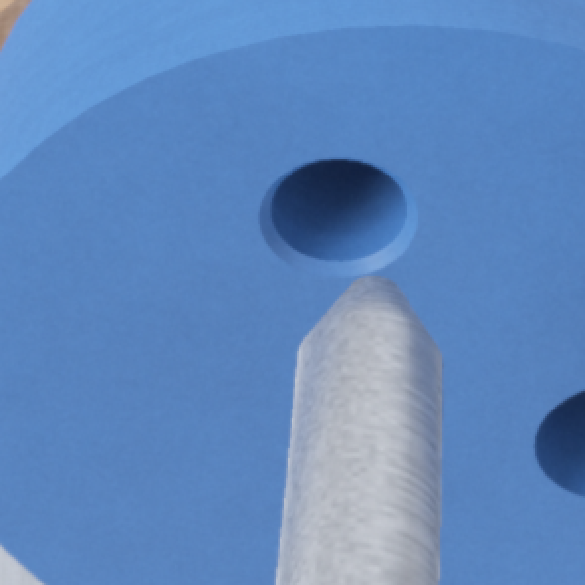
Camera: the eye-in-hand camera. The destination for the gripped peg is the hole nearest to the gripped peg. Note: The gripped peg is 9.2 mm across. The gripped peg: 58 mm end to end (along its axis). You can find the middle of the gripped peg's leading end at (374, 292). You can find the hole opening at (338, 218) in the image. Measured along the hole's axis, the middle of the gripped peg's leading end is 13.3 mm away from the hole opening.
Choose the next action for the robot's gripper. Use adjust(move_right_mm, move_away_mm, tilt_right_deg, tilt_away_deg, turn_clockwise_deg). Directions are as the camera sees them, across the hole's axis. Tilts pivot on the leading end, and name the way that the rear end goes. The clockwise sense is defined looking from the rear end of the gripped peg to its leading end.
adjust(-2.4, 5.8, 4, -6, 0)
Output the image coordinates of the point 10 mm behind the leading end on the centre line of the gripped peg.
(367, 422)
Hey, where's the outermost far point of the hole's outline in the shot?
(340, 269)
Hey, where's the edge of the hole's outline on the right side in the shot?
(407, 217)
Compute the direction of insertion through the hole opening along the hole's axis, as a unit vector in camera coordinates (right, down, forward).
[0.00, -0.52, 0.85]
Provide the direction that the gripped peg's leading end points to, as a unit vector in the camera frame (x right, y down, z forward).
[0.08, -0.61, 0.79]
